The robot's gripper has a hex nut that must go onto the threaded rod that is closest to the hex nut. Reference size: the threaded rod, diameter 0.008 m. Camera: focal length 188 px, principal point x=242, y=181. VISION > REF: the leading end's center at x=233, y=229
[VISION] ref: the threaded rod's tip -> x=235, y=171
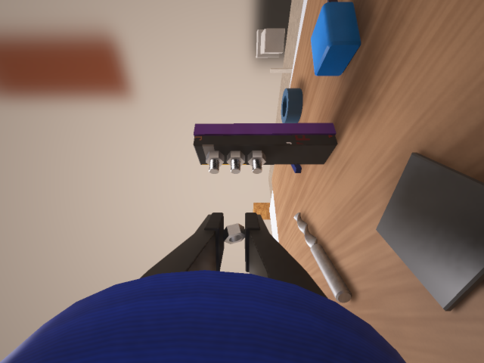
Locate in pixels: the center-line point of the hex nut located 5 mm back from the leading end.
x=234, y=236

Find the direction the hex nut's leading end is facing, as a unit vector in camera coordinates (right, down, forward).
[-0.26, -0.72, 0.64]

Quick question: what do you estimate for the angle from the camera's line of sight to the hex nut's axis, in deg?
62.9°

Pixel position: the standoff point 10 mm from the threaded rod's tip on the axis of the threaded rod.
x=235, y=182

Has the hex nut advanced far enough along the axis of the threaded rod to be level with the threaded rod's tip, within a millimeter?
no

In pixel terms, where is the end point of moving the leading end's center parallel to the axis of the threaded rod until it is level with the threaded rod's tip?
x=234, y=170

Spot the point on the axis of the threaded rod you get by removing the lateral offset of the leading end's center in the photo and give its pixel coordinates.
x=234, y=229

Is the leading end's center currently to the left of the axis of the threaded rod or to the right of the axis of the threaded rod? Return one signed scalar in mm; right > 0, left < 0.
-0.9

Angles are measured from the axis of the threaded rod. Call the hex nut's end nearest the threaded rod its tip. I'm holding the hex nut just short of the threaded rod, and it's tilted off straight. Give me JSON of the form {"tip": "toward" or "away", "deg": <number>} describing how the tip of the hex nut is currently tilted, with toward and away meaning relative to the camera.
{"tip": "away", "deg": 13.4}

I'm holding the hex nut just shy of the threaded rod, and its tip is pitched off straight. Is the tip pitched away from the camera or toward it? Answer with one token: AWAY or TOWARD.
AWAY

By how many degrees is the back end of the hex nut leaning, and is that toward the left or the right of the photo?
14.3°, toward the right.

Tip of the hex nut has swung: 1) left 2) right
1
